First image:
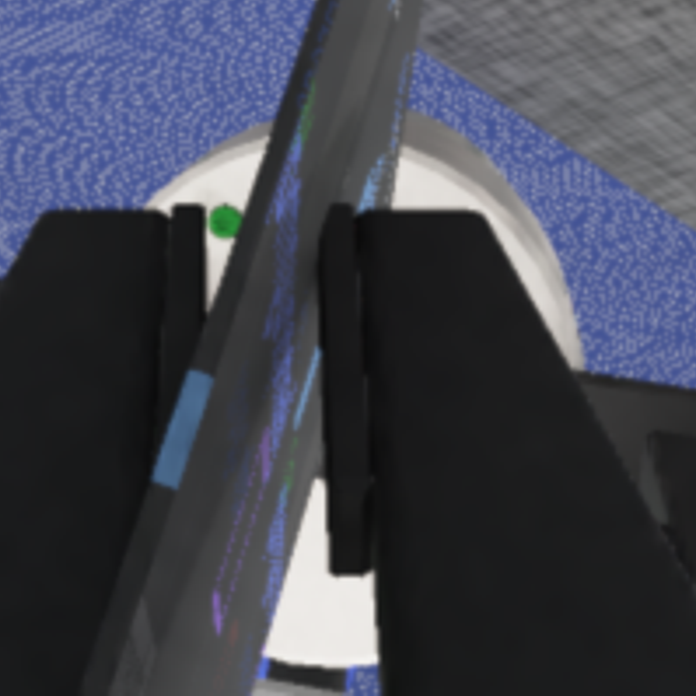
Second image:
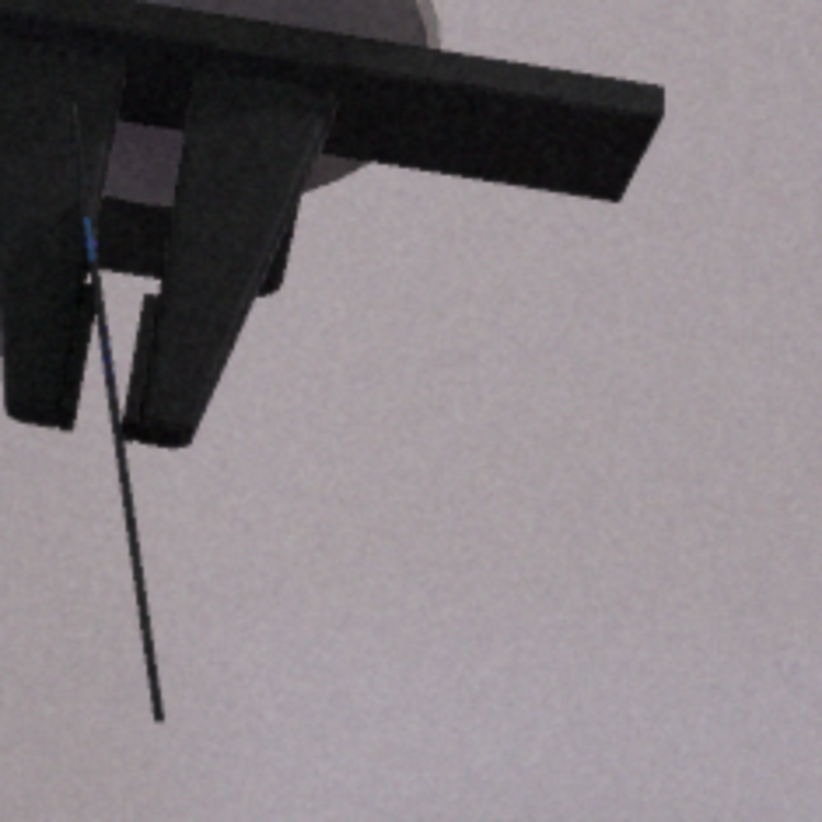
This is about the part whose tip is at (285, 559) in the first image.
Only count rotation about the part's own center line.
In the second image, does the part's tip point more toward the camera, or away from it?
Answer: toward

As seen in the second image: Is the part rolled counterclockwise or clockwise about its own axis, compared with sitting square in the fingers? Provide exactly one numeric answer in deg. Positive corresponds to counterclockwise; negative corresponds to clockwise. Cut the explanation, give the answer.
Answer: +18

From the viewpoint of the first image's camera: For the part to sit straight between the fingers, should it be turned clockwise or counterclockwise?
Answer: counterclockwise
